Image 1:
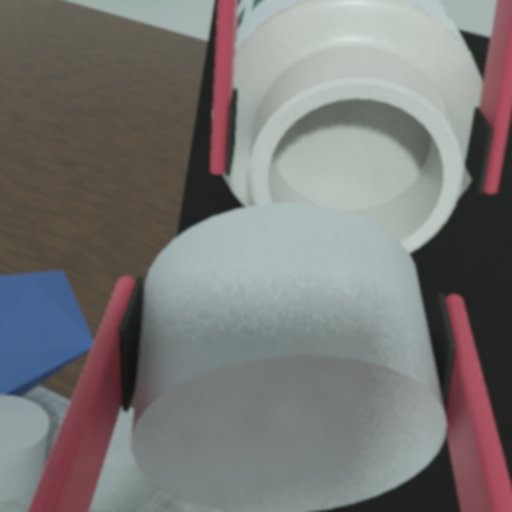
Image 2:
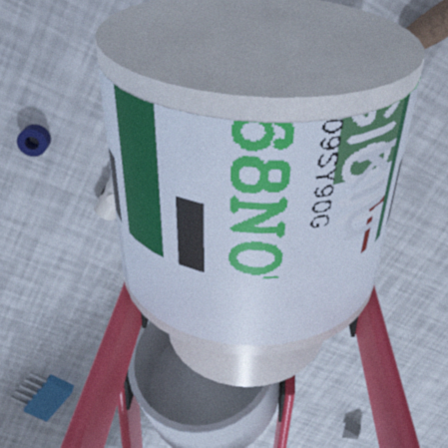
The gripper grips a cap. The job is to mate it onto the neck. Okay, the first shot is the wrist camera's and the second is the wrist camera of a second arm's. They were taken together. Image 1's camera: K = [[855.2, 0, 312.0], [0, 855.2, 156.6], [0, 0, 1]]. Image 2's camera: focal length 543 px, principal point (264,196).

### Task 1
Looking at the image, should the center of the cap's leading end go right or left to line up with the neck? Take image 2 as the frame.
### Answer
right
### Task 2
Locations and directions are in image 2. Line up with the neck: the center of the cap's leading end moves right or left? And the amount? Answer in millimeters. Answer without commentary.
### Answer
right, 13 mm
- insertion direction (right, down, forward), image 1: [-0.01, -0.44, 0.90]
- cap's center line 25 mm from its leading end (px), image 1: (289,425)
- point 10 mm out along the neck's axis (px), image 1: (358,204)
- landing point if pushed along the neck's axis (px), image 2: (202,293)
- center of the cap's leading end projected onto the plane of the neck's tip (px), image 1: (285,220)
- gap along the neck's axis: 26 mm
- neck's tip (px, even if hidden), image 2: (246,323)
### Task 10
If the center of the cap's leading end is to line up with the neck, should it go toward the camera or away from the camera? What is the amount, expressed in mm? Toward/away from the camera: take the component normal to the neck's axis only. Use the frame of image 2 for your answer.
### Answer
toward, 11 mm
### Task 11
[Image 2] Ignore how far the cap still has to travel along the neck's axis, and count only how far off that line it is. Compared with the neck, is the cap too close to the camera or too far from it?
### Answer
Too far
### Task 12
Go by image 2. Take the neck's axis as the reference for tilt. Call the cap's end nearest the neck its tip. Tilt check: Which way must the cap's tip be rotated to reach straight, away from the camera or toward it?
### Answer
The tip must be rotated 17° away from the camera.
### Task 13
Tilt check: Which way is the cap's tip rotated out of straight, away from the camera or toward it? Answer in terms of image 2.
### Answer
The tip is rotated 17° toward the camera.
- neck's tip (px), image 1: (355,179)
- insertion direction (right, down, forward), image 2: [0.05, -0.83, -0.55]
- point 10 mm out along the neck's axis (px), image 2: (245,347)
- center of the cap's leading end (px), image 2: (203,353)
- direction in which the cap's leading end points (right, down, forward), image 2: [-0.04, -0.64, -0.77]
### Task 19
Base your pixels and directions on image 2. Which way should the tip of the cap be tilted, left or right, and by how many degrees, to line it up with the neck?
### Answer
Right, 6 degrees
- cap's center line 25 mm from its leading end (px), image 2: (212,383)
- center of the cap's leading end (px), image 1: (282,295)
